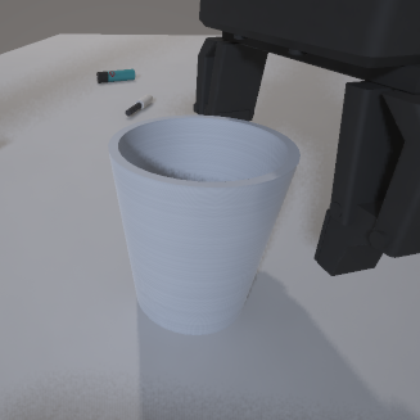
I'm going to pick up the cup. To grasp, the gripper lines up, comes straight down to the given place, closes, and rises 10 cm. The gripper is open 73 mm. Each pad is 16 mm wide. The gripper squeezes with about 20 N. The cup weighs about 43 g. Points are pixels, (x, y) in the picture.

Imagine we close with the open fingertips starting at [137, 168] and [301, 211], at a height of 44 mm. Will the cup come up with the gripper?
Yes
